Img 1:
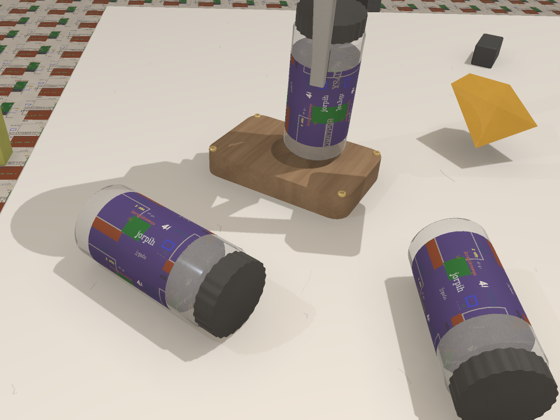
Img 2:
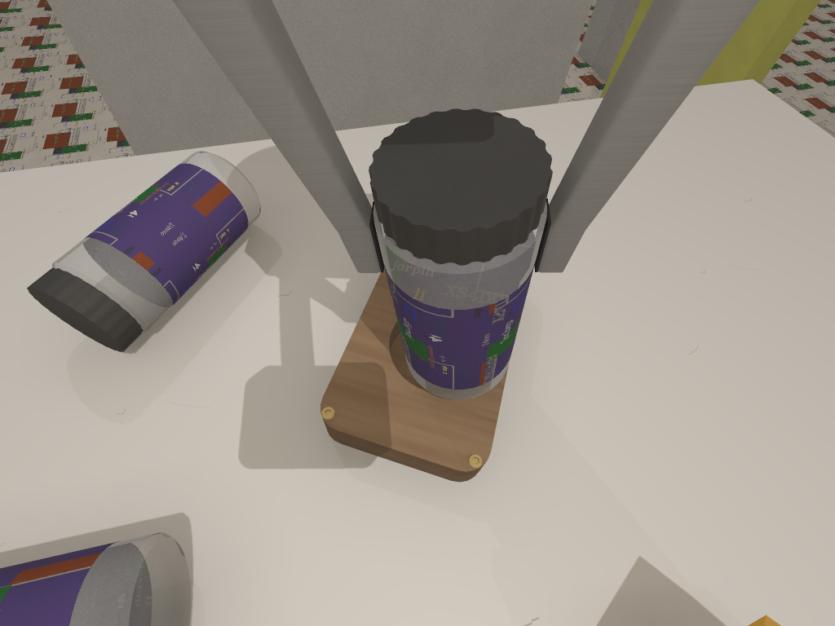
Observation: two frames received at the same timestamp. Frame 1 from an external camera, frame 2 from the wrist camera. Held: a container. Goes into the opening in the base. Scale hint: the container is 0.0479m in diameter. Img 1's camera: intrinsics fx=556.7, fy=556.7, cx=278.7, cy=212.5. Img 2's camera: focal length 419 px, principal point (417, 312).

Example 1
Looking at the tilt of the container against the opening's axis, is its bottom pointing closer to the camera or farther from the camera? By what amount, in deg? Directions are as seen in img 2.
4.4° farther
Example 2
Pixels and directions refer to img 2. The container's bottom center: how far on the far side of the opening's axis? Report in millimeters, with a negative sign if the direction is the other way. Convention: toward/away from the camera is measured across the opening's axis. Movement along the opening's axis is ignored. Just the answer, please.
-5
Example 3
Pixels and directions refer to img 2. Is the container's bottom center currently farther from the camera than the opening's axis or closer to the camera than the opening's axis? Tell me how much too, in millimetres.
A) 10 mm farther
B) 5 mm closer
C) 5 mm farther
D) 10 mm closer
B
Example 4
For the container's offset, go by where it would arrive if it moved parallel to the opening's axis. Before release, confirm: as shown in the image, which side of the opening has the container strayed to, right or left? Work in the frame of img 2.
Right
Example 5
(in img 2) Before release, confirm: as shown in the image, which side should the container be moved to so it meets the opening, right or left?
Left
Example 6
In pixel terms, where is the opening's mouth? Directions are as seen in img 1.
(303, 150)
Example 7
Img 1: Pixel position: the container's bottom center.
(314, 142)
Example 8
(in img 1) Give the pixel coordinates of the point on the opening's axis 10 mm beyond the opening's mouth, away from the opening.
(304, 139)
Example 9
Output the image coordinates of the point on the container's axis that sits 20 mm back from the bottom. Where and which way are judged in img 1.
(317, 120)
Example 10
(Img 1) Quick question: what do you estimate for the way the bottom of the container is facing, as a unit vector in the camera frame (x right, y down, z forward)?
[-0.06, 0.70, 0.71]
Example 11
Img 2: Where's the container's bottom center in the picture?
(457, 351)
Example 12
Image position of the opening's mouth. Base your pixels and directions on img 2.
(441, 344)
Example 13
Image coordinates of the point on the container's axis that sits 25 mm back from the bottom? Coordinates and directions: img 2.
(457, 325)
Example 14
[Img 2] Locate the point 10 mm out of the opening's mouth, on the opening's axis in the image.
(444, 334)
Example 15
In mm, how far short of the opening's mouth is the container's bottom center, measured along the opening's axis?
5 mm
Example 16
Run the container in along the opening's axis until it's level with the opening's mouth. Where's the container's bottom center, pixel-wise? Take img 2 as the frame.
(455, 357)
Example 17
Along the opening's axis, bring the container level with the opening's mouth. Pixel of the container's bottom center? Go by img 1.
(313, 148)
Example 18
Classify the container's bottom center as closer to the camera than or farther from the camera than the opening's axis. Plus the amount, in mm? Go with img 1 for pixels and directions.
6 mm farther
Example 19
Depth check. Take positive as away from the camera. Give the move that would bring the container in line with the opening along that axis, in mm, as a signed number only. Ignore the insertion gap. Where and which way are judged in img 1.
-6
